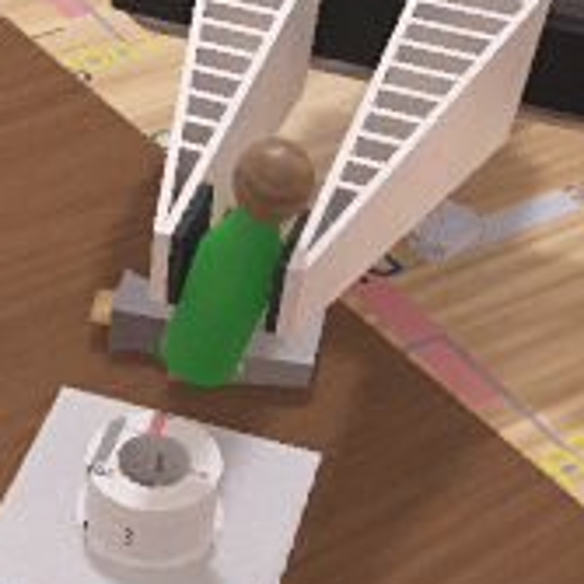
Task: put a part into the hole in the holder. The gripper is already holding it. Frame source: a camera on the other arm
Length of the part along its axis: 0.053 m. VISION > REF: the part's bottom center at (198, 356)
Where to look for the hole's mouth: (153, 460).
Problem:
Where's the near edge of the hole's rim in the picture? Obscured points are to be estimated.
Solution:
(150, 487)
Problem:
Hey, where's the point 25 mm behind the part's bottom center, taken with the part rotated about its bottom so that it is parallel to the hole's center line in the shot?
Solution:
(209, 257)
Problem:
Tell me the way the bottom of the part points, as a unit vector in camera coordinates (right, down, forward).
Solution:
[-0.21, 0.55, 0.81]
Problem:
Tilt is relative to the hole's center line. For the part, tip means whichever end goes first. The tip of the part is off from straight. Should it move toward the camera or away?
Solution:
toward
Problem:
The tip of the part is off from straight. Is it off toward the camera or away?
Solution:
away
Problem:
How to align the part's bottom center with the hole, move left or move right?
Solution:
left
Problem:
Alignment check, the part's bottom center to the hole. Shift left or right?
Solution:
left
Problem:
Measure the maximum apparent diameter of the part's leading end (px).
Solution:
74
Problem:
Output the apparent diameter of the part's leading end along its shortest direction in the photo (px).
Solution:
53
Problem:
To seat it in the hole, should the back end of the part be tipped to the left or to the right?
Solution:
left
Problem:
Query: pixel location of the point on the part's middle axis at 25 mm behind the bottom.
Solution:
(236, 267)
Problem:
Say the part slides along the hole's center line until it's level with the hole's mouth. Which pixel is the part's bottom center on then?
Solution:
(185, 460)
